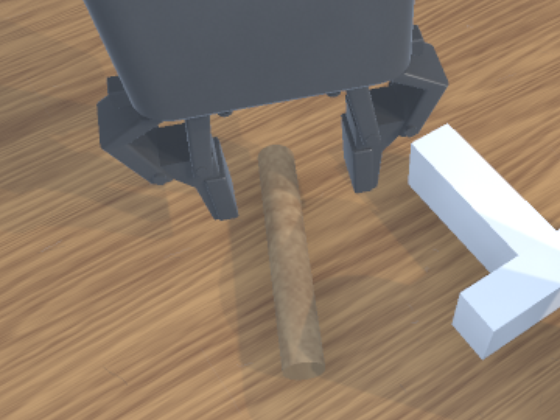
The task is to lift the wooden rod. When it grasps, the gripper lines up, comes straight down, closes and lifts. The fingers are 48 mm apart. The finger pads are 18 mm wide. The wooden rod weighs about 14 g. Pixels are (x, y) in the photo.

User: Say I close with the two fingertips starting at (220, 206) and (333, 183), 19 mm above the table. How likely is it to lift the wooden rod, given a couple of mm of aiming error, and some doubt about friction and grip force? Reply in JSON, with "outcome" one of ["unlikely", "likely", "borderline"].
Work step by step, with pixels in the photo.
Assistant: Way in: clear.
Between the pads: nothing. They close 3 mm short of it.
Answer: {"outcome": "unlikely"}
